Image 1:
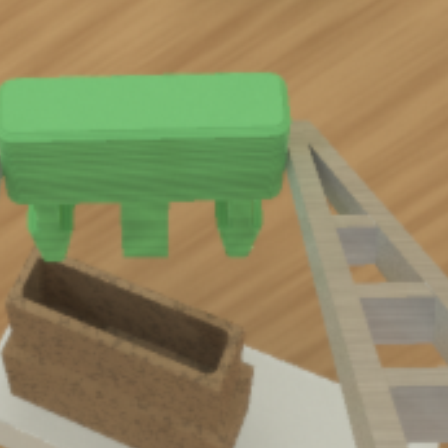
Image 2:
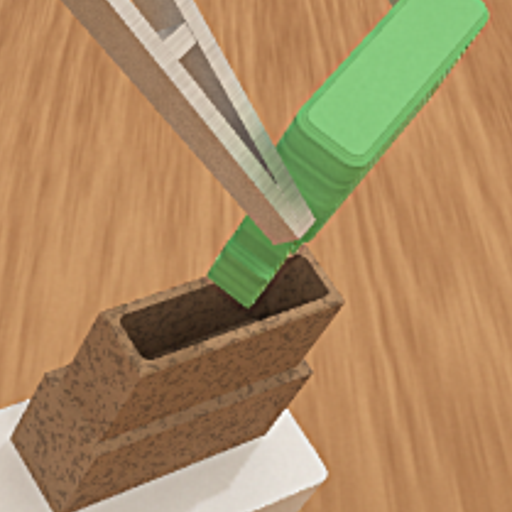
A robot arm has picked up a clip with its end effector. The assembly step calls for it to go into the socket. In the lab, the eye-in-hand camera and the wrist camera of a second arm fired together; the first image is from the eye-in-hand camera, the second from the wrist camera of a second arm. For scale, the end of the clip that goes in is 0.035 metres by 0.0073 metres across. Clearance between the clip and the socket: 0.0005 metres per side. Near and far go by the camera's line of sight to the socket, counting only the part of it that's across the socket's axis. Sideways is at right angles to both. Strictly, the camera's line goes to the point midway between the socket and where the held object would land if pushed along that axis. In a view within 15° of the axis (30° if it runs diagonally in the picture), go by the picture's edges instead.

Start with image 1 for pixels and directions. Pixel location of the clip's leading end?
(145, 237)
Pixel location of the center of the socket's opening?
(123, 313)
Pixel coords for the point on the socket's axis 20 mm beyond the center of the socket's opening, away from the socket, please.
(120, 259)
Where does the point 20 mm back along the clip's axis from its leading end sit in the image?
(143, 168)
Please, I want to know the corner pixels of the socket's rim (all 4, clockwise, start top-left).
(39, 254), (232, 332), (214, 377), (18, 295)
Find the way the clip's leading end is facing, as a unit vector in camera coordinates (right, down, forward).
[0.04, 0.67, 0.74]
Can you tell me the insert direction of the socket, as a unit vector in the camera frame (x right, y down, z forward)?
[0.04, 0.65, 0.76]
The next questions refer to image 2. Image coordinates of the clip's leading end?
(282, 226)
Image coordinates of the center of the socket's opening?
(226, 305)
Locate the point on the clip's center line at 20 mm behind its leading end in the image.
(343, 139)
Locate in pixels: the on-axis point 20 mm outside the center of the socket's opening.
(276, 229)
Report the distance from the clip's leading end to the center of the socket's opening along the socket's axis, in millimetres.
25.5
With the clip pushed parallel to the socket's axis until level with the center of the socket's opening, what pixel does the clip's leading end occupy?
(218, 325)
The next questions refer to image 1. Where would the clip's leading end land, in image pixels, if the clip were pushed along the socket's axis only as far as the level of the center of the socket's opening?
(147, 308)
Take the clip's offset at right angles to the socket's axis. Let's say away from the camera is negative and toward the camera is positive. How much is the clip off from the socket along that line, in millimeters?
-0.8 mm
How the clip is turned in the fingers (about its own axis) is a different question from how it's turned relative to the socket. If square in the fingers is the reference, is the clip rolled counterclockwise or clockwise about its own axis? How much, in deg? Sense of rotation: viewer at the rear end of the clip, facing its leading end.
0°
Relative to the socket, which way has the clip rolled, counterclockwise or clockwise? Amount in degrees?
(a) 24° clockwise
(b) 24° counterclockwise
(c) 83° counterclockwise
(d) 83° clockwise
b
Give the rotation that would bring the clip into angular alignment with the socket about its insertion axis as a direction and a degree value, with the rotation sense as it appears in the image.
clockwise 24 deg
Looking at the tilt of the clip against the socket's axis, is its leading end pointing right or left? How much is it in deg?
0°
